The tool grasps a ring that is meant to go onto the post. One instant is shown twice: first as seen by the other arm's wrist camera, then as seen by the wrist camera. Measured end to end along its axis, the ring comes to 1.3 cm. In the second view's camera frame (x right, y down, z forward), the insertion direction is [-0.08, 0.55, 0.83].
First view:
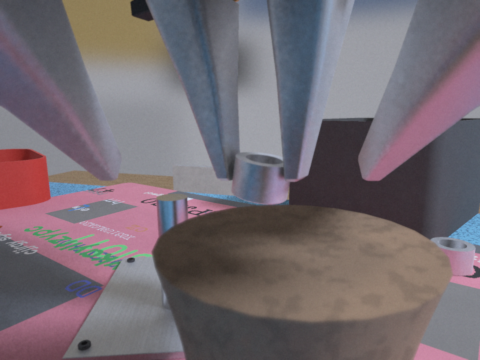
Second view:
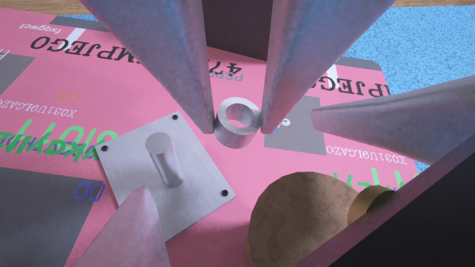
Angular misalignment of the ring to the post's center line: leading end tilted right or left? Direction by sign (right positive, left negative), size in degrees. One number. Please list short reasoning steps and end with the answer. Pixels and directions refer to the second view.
Leading end at (233, 130)
10 mm back along its center line: (238, 119)
If it were straight, that would be at (234, 118)
The difference has a component of 3.3 px right
At about 2.11 px/mm, that's 3.3 / 2.11 = 1.6 mm
Its upper end leans asin(1.6 / 10) = 9° that way, so its leading end points left
Answer: -9
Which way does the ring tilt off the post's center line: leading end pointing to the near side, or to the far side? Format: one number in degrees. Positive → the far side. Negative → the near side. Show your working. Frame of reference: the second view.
Leading end at (233, 130)
10 mm back along its center line: (238, 119)
If it were straight, that would be at (234, 118)
The difference has a component of 0.9 px to the near side
At about 1.76 px/mm, that's 0.9 / 1.76 = 0.5 mm
Its upper end leans asin(0.5 / 10) = 3° that way, so its leading end points to the far side
Answer: 3
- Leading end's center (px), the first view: (259, 194)
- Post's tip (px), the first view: (171, 197)
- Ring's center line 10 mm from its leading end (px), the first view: (262, 168)
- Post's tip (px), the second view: (158, 142)
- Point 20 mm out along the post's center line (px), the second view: (148, 118)
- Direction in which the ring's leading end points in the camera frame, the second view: [-0.24, 0.52, 0.82]
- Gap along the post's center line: 4.0 mm
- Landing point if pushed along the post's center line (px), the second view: (233, 134)
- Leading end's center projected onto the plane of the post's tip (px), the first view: (259, 204)
